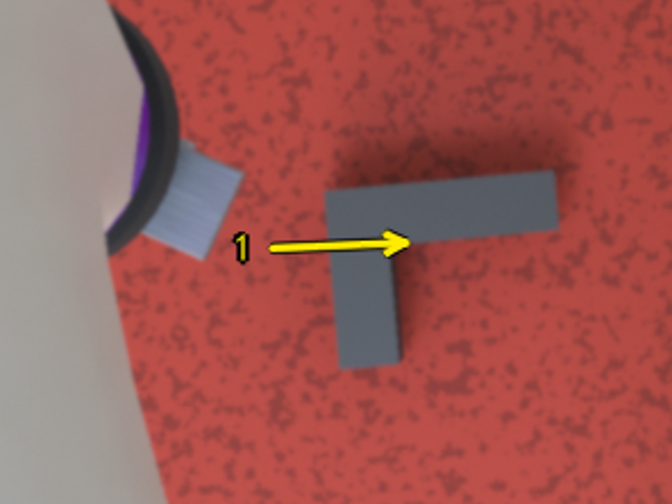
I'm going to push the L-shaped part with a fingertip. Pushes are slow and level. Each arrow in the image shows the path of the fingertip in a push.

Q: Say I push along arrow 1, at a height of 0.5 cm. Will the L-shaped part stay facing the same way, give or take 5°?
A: Yes
